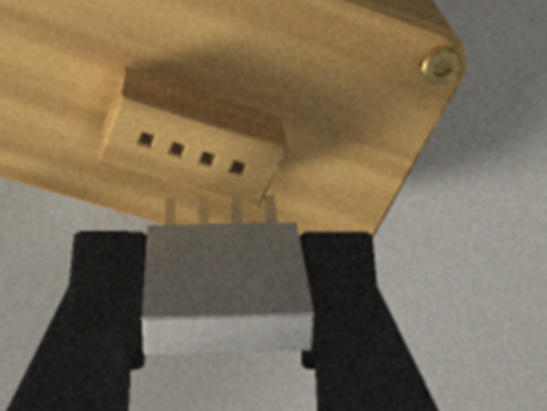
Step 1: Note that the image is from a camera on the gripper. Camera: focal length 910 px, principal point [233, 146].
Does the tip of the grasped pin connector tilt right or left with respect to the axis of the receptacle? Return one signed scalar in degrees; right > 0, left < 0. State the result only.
0.1
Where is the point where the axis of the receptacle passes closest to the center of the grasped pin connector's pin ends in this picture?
[193, 171]
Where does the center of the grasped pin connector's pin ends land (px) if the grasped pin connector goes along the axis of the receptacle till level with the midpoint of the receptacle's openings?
[218, 182]
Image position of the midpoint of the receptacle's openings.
[192, 154]
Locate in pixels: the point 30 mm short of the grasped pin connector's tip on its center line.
[227, 329]
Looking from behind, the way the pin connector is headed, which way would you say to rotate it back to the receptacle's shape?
Clockwise.
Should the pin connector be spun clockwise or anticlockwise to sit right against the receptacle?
clockwise
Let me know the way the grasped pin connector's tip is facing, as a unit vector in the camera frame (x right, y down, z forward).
[-0.05, -0.49, 0.87]
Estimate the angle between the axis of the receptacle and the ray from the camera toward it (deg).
29.8°
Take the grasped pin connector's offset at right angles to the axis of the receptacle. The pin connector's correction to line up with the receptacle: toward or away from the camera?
Toward
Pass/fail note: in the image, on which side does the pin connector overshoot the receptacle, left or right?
Right
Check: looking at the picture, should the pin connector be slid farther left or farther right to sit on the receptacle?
Farther left
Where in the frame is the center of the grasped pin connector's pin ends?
[219, 200]
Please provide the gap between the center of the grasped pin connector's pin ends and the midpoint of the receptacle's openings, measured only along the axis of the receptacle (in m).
0.0053 m
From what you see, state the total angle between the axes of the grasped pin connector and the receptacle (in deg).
0.3°
